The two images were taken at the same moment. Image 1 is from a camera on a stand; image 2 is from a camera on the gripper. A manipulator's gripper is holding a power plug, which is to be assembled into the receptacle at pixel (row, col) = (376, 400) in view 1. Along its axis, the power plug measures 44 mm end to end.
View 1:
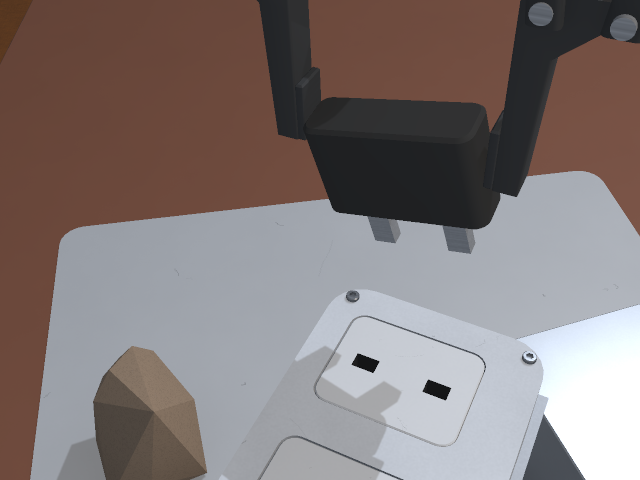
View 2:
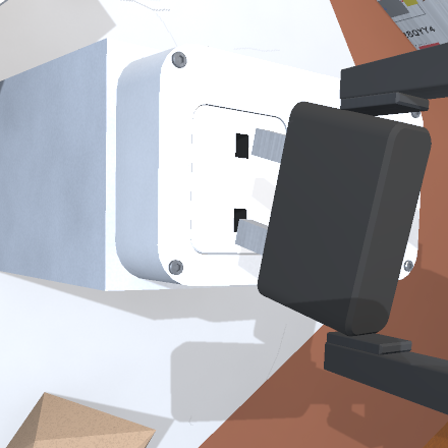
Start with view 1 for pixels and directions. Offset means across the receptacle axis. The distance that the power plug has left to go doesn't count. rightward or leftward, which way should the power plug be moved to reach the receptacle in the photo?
leftward

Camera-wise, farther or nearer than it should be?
Farther

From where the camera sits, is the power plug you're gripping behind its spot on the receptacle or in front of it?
Behind

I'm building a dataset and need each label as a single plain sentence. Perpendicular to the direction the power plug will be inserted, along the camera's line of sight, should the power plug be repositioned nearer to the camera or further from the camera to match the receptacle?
It should be repositioned nearer to the camera.

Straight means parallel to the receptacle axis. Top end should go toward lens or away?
away

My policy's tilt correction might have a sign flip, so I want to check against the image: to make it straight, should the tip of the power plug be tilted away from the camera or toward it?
The tip should be tilted toward the camera.

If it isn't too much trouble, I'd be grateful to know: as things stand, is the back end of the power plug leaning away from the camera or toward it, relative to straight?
Toward

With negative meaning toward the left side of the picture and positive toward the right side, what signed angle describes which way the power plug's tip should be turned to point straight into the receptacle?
-15°

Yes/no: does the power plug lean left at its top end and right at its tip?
yes
